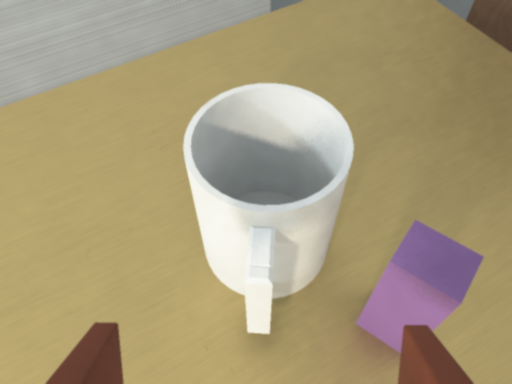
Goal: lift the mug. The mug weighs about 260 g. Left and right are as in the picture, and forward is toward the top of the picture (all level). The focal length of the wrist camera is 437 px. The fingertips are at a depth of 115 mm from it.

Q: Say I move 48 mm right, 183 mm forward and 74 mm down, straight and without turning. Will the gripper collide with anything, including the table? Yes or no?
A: Yes

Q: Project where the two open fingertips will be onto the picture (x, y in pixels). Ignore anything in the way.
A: (277, 91) and (391, 91)

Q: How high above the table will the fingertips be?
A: 70 mm

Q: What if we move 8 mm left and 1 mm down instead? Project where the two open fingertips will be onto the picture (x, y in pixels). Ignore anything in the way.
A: (89, 359) and (367, 361)

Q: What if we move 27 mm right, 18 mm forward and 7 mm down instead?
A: (227, 300) and (472, 302)

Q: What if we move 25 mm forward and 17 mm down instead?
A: (148, 292) and (371, 293)

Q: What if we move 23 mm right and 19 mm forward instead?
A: (213, 290) and (469, 292)
